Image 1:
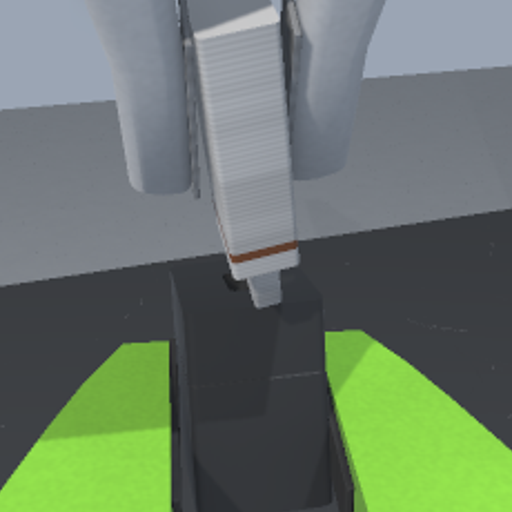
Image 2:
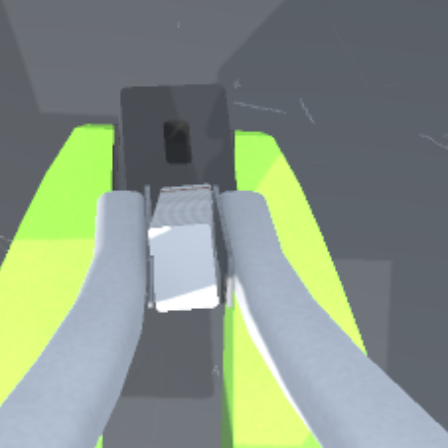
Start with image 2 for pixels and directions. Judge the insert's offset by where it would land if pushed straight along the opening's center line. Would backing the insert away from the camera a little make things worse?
No
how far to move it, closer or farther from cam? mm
farther, 11.8 mm
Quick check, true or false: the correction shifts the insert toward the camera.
False
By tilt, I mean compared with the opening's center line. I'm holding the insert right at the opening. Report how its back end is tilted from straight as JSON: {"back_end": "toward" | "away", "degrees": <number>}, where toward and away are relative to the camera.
{"back_end": "toward", "degrees": 34.2}
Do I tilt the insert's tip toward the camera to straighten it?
Yes.
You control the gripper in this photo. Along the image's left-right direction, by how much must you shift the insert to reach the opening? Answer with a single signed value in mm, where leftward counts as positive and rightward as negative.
+3.3 mm
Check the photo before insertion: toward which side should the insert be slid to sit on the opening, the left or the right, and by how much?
The left, 3.3 mm
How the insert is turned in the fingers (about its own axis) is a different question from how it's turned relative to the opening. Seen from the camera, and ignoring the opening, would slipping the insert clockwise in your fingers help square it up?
Yes
